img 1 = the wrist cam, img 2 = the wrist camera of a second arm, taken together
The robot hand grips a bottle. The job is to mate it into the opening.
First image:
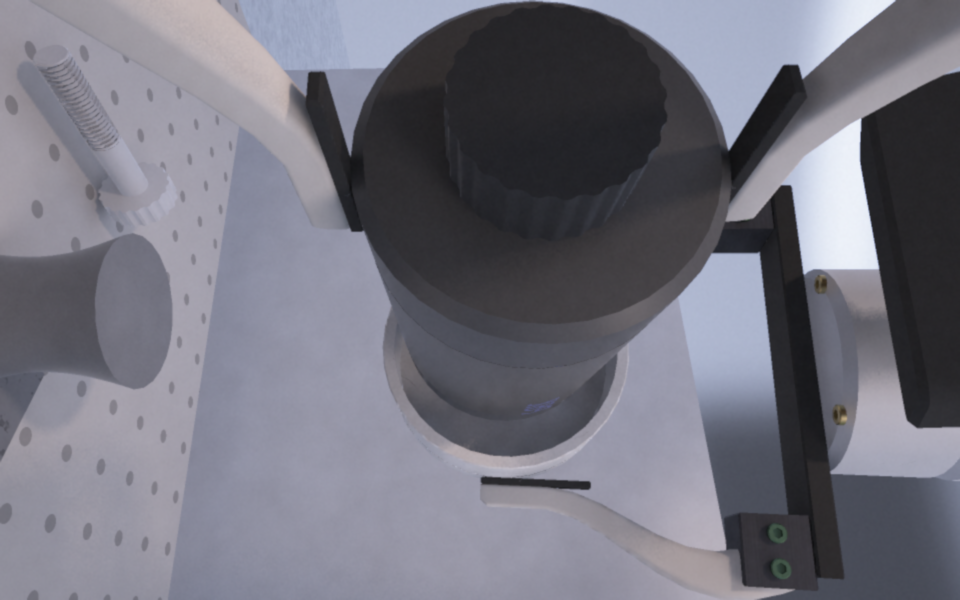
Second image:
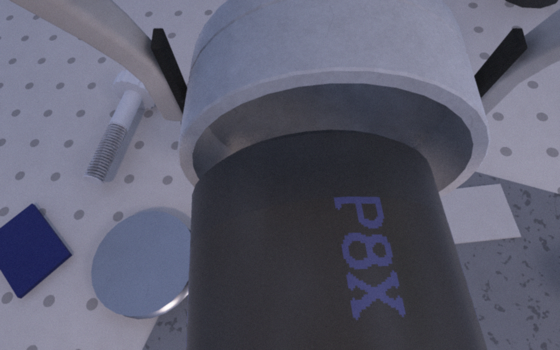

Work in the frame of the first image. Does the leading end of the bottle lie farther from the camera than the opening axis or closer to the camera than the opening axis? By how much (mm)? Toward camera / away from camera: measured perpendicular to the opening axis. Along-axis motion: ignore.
farther, 3.9 mm

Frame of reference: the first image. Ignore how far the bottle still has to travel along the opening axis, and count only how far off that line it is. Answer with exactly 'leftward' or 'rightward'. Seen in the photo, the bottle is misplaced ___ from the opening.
leftward

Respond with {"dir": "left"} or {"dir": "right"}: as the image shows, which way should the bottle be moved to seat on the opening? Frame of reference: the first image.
{"dir": "right"}

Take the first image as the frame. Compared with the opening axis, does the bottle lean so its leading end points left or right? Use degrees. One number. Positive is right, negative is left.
-1

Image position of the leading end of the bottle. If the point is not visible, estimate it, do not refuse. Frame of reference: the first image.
(502, 323)

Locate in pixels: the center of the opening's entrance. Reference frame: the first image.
(506, 343)

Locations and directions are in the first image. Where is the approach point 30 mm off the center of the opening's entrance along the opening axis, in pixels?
(512, 302)

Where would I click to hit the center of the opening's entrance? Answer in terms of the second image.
(327, 173)

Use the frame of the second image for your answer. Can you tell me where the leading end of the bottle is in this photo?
(309, 191)

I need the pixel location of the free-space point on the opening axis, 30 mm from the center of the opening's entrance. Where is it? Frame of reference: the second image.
(334, 313)

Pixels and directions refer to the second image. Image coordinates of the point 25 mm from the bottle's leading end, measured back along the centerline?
(324, 308)

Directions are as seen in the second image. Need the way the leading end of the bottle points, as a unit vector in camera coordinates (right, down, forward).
[-0.08, -0.87, 0.48]

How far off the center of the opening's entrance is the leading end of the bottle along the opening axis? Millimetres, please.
4.1 mm

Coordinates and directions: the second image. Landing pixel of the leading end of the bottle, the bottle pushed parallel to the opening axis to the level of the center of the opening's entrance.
(309, 175)

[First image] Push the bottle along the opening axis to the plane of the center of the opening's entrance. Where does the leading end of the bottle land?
(502, 328)
